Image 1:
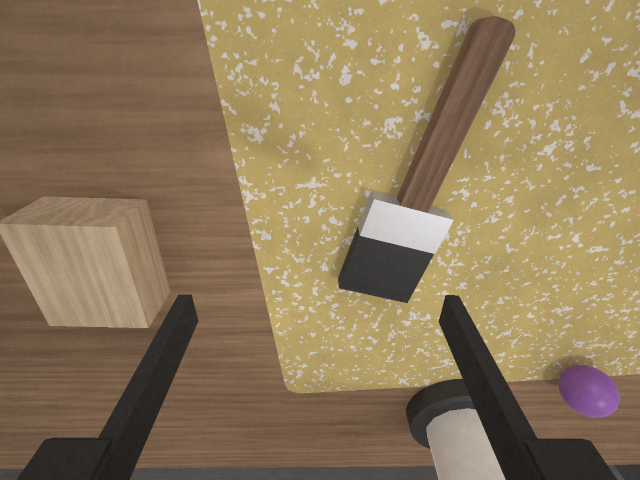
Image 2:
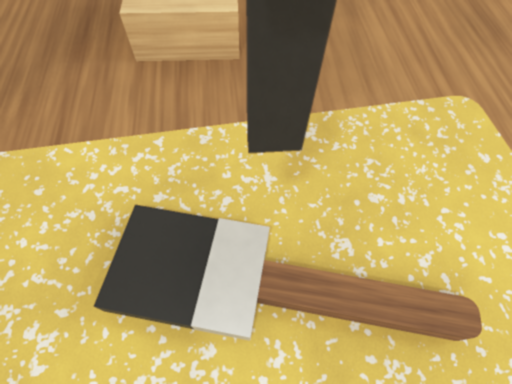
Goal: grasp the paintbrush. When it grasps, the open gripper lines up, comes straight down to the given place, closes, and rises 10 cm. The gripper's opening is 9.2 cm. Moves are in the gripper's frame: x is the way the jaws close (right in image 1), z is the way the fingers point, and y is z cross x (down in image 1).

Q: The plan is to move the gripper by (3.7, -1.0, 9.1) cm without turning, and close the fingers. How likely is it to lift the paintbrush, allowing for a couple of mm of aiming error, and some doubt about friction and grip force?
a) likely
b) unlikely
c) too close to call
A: c

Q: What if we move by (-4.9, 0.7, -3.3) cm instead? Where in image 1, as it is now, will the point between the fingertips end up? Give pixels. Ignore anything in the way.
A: (156, 402)

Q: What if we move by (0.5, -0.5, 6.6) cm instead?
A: (327, 216)

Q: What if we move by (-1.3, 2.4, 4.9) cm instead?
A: (295, 279)

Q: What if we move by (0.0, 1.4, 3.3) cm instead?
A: (318, 282)

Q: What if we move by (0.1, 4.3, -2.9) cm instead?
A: (320, 451)

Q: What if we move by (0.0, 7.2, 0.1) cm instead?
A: (318, 415)

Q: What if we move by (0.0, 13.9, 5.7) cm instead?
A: (318, 395)

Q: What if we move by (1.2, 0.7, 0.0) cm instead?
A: (350, 321)
